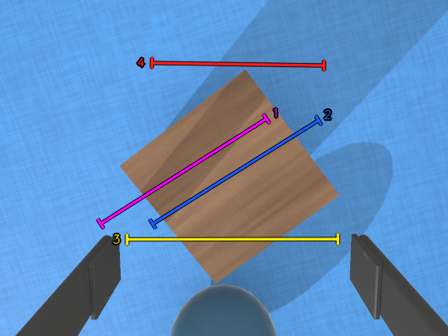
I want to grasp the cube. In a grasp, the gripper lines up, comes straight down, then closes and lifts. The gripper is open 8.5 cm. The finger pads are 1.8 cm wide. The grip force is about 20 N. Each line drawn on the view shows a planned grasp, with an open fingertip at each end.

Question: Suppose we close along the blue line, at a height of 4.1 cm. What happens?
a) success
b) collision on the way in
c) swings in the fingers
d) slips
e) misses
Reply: a
